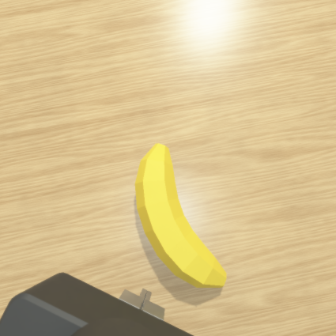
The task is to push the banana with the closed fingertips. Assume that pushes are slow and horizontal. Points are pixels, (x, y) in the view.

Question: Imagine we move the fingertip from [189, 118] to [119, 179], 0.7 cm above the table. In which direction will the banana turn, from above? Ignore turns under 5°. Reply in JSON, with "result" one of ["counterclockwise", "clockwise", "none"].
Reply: {"result": "counterclockwise"}
